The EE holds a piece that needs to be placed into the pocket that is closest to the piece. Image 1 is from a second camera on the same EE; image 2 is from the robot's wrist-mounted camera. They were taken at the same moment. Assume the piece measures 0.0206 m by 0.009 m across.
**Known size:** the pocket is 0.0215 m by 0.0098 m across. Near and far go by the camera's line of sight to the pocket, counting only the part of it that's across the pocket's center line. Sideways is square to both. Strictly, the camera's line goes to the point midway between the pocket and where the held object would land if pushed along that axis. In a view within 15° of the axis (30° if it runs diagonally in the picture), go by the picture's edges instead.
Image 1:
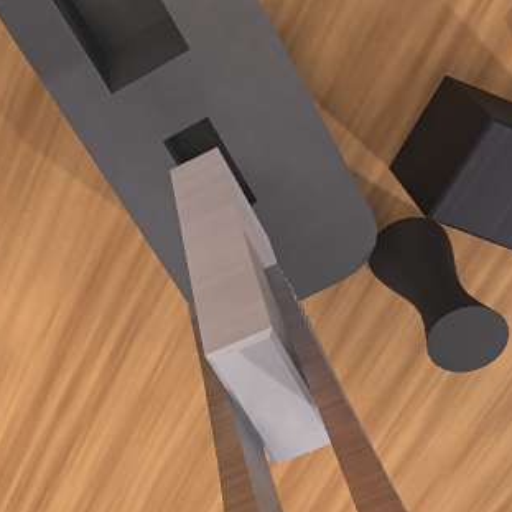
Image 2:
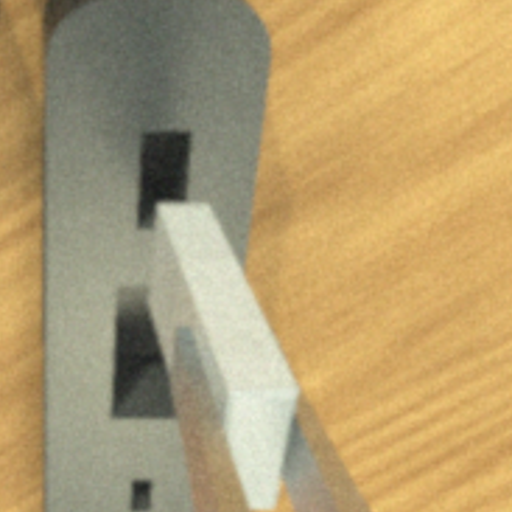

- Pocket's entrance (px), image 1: [210, 171]
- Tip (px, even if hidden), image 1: [219, 202]
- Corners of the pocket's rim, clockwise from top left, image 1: [162, 141], [207, 116], [257, 201], [213, 224]
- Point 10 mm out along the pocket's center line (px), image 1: [219, 195]
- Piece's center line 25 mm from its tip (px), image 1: [241, 283]
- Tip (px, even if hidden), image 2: [176, 252]
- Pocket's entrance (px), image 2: [163, 181]
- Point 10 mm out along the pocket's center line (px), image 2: [171, 205]
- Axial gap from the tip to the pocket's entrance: 20.1 mm
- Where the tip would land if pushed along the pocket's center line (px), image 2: [160, 200]
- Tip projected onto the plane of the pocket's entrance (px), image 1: [202, 154]
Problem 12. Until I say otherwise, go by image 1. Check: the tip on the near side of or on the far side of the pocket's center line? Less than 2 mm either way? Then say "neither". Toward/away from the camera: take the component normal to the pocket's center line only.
Near side
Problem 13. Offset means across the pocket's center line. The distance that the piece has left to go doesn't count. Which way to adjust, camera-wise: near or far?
Far.
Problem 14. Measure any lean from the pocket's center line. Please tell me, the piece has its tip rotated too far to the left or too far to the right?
Too far to the right.
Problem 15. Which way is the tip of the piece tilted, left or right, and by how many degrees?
Right, 2 degrees
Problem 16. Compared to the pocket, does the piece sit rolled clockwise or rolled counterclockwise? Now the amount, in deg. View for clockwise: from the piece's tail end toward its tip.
1° clockwise
